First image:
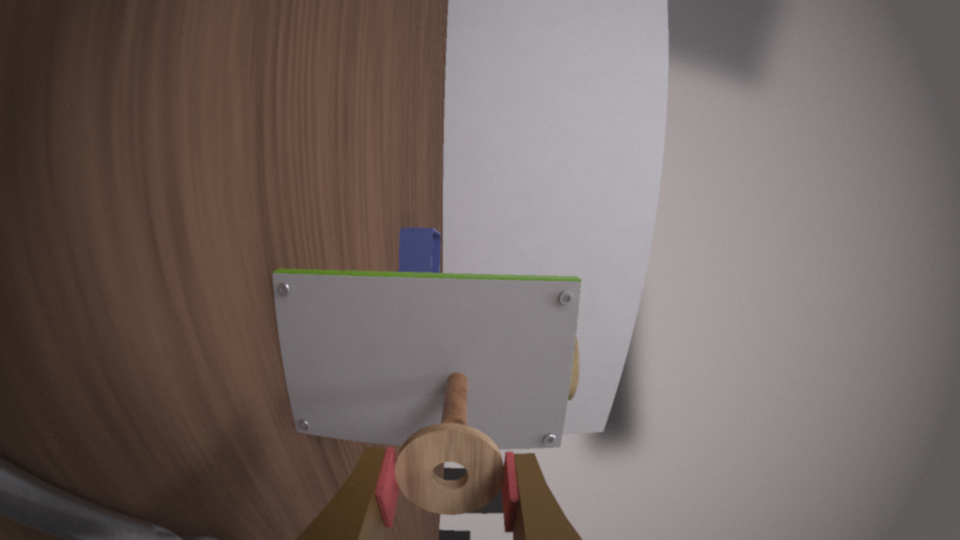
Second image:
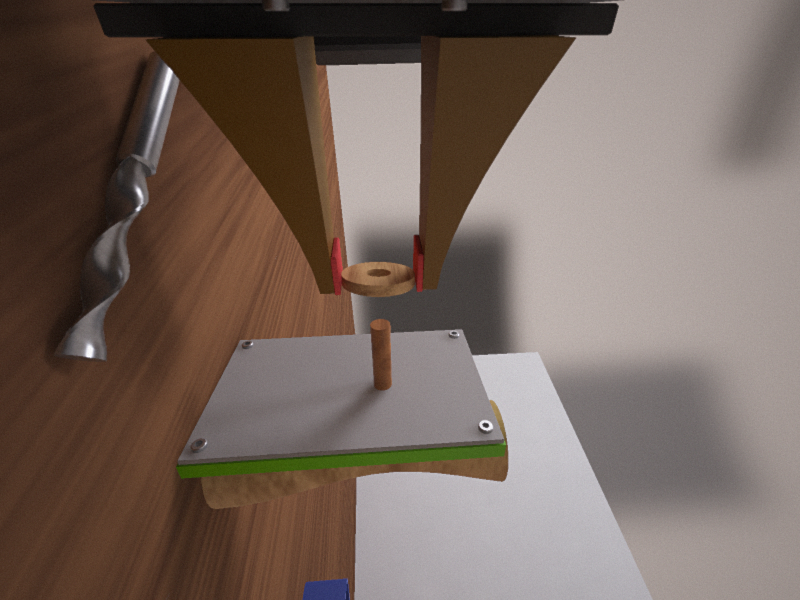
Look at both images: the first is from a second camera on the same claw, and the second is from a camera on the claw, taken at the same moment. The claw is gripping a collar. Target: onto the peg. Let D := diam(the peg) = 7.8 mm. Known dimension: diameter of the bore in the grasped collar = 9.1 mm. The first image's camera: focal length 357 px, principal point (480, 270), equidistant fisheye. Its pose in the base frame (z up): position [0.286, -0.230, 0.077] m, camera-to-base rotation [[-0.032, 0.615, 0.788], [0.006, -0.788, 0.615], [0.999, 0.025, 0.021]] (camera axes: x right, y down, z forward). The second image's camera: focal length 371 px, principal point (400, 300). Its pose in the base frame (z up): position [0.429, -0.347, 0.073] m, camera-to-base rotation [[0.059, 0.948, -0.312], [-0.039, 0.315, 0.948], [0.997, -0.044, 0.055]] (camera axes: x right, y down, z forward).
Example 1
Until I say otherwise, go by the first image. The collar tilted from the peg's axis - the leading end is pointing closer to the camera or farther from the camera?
farther

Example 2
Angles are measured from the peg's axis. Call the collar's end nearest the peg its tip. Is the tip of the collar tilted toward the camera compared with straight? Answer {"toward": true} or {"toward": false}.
{"toward": false}

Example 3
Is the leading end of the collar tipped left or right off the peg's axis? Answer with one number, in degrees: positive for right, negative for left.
-2

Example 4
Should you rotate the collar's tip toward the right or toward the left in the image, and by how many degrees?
Toward the right, 2°
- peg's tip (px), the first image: (453, 428)
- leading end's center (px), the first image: (449, 467)
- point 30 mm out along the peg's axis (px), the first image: (447, 501)
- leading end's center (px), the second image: (378, 283)
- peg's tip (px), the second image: (380, 324)
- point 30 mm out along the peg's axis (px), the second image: (377, 252)
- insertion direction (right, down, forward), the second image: [0.01, 0.87, 0.49]
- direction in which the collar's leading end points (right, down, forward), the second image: [-0.02, 0.92, 0.39]
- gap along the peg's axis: 17.8 mm
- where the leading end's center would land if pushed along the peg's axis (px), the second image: (380, 324)
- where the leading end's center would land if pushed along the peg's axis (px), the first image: (453, 428)

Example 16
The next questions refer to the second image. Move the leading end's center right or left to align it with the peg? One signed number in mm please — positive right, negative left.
0.0
